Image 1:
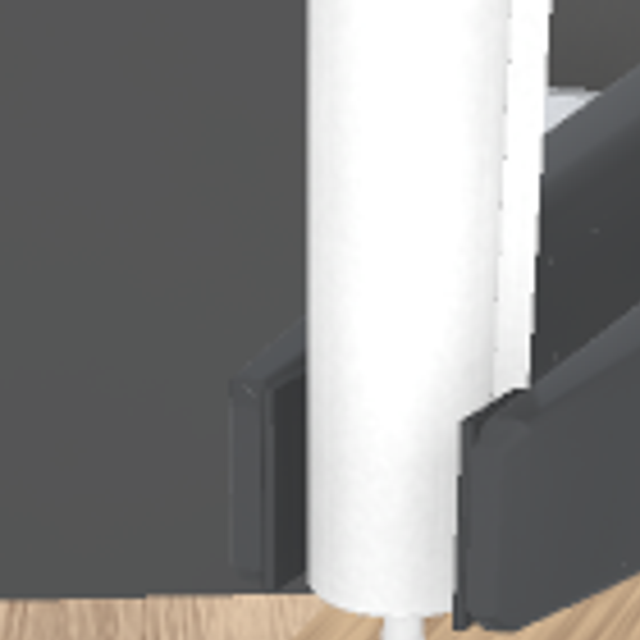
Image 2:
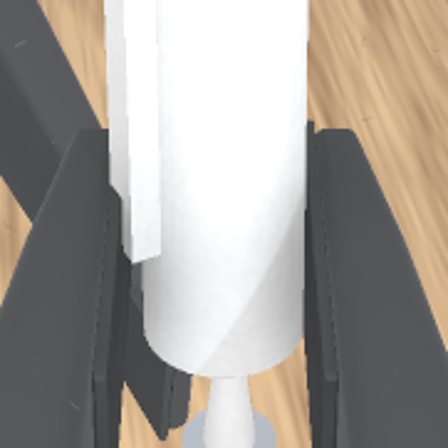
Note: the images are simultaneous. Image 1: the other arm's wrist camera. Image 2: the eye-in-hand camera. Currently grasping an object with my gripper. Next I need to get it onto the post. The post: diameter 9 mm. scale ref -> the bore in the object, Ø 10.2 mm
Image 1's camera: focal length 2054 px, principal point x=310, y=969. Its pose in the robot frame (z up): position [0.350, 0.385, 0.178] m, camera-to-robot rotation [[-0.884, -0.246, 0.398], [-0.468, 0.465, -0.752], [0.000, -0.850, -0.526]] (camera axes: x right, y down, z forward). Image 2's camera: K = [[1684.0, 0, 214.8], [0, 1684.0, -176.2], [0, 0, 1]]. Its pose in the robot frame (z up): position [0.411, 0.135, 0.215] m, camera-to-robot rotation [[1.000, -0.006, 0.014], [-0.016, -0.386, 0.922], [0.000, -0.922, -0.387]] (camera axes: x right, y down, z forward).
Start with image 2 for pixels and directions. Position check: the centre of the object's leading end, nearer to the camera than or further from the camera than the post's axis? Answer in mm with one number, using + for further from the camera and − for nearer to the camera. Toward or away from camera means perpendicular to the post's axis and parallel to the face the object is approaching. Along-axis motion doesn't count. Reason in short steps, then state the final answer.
Image 2: bottom at x=223, y=326, post at x=229, y=367
Image 1: bottom at x=397, y=585, post at x=403, y=604
Let g be the gap along the axis, d the offset away from image 2's camera, and s the offset to the right in image 2
s ≈ -0.5 mm
In image 2 it looks 3.3 mm out along the axis: 0.76 g + 0.65 d = 3.3
In image 1 it looks 1.5 mm out along the axis: 0.93 g - 0.33 d + 0.16 s = 1.5
Solving: g = 2.5 mm, d = 2.2 mm
So: 2.2
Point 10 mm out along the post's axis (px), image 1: x=406, y=479
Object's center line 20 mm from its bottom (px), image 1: x=403, y=319
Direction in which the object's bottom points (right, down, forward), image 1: [0.00, 0.84, 0.54]
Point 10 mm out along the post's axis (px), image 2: x=229, y=270
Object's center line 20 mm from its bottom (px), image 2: x=222, y=123
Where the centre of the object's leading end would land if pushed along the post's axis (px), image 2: x=223, y=350
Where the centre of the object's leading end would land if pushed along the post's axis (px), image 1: x=396, y=615

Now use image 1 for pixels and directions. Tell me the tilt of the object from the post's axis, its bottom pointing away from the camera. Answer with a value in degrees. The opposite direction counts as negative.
1
